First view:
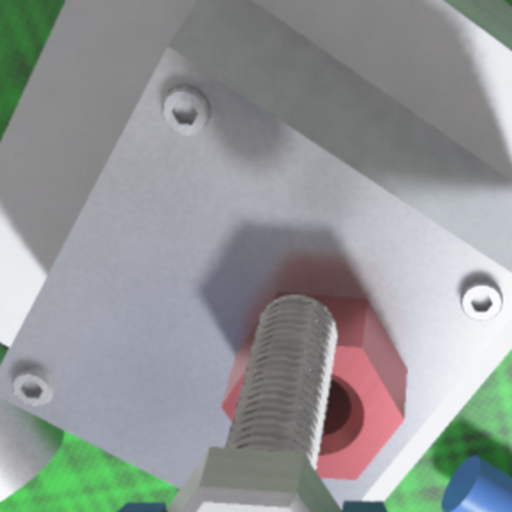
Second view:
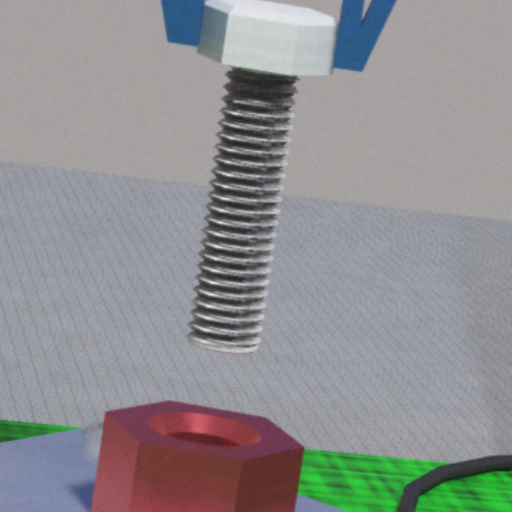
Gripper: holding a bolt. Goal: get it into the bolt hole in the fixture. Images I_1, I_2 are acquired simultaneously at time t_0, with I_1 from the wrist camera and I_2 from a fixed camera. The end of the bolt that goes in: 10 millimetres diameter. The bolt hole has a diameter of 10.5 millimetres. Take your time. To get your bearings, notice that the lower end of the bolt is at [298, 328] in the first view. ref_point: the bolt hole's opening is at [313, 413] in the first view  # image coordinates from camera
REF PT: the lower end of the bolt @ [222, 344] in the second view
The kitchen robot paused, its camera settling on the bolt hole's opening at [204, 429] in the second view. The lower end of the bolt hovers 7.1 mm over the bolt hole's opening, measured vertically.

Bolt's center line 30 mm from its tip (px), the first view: [268, 467]
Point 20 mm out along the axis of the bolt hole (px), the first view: [297, 500]
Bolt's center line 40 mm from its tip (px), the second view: [266, 47]
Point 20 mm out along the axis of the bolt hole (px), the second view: [227, 275]
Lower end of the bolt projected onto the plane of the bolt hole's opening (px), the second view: [214, 396]
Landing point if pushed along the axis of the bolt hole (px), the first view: [304, 301]
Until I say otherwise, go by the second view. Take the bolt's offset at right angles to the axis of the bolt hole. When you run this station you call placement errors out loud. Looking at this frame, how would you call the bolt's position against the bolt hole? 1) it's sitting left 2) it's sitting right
2
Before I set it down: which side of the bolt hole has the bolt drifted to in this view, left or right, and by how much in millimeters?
Right, 0.7 millimeters
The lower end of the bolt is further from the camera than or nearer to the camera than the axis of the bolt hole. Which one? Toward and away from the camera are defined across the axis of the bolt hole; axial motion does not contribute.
Further
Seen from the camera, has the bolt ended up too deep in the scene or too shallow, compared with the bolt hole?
Too deep
